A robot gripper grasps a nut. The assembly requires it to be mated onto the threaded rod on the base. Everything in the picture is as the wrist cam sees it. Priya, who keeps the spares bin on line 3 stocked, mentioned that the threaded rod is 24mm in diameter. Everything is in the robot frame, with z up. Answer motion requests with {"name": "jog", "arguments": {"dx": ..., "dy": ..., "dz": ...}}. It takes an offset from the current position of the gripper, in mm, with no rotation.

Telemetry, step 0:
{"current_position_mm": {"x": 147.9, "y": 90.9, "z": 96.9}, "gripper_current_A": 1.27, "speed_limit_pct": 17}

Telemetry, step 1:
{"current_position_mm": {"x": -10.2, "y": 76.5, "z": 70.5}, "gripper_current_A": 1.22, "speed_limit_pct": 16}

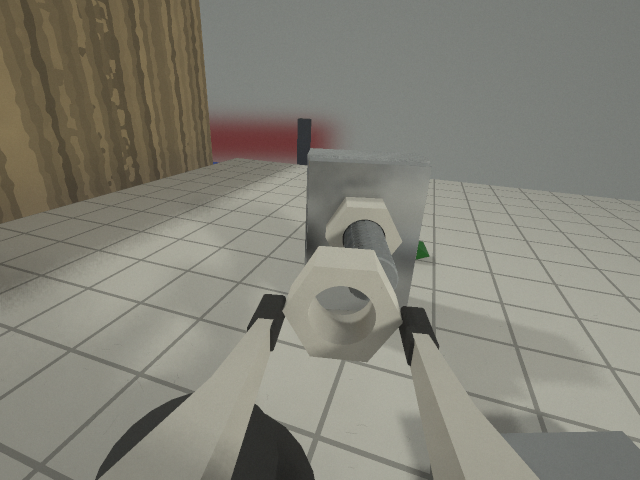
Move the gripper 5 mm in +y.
{"name": "jog", "arguments": {"dx": 0.0, "dy": 5.0, "dz": 0.0}}

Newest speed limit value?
16%
